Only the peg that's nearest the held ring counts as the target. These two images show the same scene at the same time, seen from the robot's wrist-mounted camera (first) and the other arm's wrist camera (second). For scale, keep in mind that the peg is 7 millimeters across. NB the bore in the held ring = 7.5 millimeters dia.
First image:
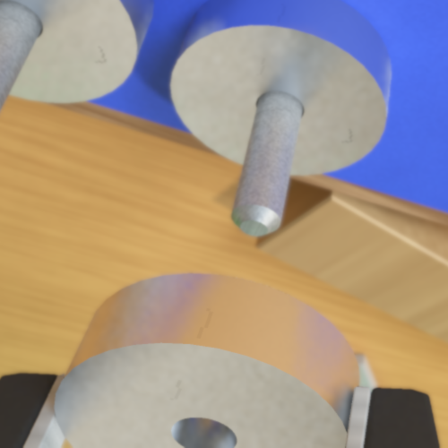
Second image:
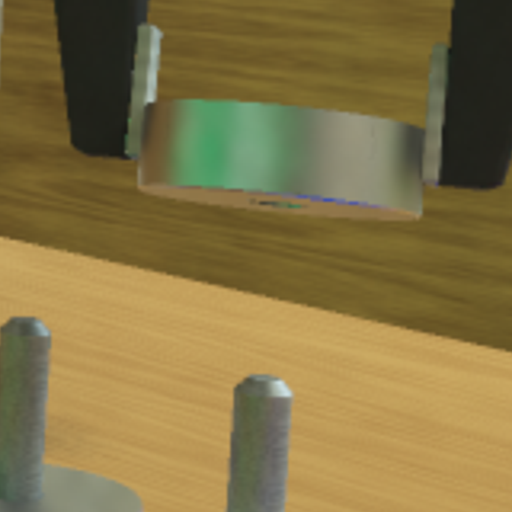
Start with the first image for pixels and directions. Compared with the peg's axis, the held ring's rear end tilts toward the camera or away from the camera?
toward
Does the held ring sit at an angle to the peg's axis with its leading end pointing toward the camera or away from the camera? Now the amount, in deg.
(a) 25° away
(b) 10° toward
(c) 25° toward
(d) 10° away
d
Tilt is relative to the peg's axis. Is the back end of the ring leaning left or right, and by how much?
Left, 4°
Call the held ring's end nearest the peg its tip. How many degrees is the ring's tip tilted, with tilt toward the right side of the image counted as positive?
4°
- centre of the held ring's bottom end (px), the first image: (226, 365)
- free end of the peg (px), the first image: (253, 228)
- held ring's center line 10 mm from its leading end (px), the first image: (204, 435)
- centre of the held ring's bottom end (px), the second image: (277, 204)
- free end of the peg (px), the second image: (264, 377)
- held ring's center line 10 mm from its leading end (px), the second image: (284, 120)
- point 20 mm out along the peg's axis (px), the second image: (275, 211)
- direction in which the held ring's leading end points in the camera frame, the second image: [-0.11, 0.98, -0.14]
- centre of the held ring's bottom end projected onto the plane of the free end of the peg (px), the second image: (266, 377)
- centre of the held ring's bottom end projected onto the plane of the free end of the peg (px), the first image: (255, 228)
